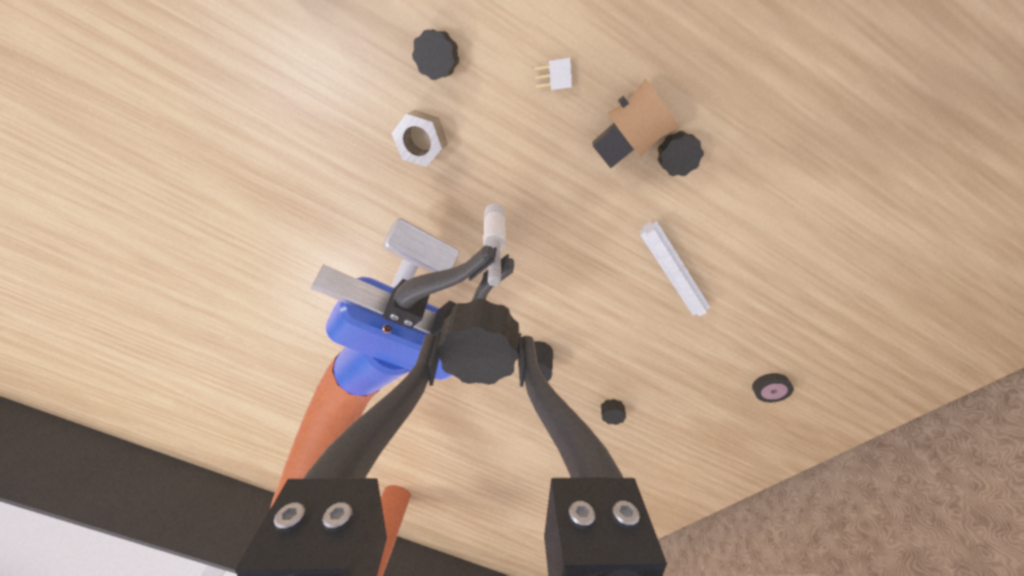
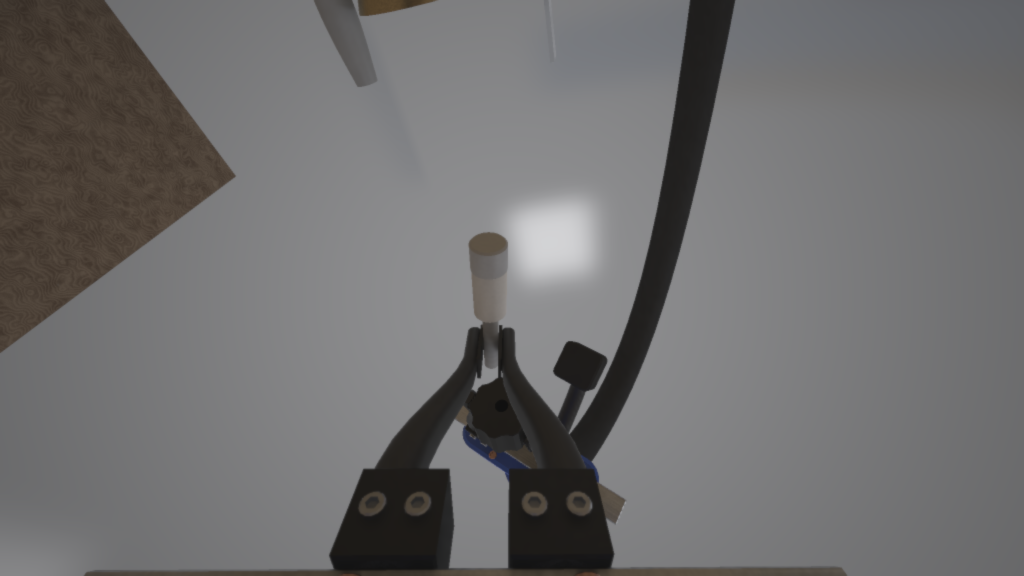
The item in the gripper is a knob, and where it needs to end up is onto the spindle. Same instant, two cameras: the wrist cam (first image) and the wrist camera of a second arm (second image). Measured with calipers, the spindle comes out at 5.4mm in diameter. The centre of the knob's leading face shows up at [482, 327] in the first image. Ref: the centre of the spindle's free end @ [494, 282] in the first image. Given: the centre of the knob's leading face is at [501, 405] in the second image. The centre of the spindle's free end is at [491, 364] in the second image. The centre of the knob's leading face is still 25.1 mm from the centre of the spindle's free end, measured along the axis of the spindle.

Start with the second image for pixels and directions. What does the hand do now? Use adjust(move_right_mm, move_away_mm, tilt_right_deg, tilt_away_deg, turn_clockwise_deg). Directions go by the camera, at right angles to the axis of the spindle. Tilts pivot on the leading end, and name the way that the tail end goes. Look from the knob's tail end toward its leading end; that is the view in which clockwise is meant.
adjust(-3.6, 2.7, -8, -3, 0)
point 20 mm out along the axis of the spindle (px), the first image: [494, 317]
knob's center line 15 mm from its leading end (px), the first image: [477, 357]
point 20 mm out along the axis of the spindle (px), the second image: [492, 393]
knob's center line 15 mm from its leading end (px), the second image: [505, 421]
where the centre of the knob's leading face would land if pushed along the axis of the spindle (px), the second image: [501, 369]
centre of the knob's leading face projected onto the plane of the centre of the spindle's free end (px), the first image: [483, 282]

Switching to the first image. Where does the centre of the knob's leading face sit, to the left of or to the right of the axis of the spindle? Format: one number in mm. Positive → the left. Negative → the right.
4.5

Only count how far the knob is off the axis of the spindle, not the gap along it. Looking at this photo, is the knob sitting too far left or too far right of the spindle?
It's sitting too far left.
